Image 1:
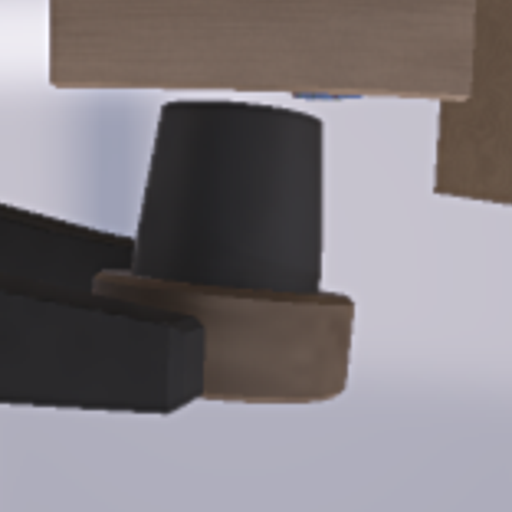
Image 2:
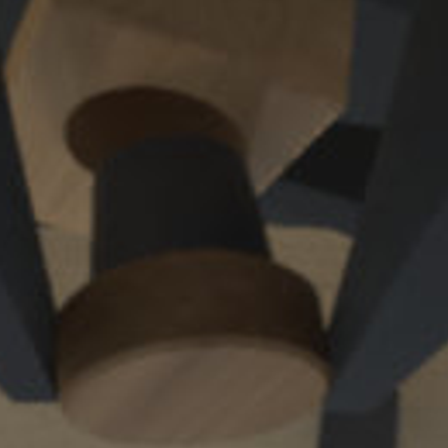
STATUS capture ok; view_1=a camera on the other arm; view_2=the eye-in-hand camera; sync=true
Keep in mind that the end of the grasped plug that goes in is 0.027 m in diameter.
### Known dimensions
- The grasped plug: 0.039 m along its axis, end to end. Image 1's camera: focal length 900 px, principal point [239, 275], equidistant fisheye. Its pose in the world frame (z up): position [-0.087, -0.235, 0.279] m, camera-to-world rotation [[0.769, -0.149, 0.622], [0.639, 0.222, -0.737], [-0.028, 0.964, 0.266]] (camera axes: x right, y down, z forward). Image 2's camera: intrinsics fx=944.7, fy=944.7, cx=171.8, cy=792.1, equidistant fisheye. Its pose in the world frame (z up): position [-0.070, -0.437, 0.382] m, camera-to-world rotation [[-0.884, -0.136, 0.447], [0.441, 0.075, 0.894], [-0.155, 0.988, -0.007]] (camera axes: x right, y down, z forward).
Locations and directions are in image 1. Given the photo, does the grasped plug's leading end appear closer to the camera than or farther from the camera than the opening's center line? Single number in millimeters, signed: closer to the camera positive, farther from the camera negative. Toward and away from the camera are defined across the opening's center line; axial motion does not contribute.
+4.2
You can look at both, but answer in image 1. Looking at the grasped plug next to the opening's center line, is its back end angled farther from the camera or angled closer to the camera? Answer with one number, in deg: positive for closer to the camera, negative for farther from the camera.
+12.9
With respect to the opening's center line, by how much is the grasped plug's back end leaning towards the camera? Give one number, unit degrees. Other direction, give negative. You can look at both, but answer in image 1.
+12.9
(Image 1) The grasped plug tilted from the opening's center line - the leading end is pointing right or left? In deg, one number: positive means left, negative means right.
-4.3
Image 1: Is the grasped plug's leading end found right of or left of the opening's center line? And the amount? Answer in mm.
1.9 mm right
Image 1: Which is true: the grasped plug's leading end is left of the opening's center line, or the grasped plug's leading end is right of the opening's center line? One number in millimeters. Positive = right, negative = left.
+1.9
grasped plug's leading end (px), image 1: [242, 115]
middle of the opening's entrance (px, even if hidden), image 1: [230, 85]
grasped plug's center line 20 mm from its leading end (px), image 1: [228, 252]
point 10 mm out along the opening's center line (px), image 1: [228, 151]
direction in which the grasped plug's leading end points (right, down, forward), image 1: [0.10, -0.99, -0.03]
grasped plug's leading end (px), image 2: [170, 180]
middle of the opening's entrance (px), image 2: [154, 144]
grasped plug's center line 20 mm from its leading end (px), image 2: [184, 287]
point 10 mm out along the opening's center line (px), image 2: [144, 194]
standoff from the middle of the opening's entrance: 4.2 mm
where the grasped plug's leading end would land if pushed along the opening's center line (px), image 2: [174, 159]
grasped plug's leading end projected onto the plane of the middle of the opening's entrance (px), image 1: [243, 86]
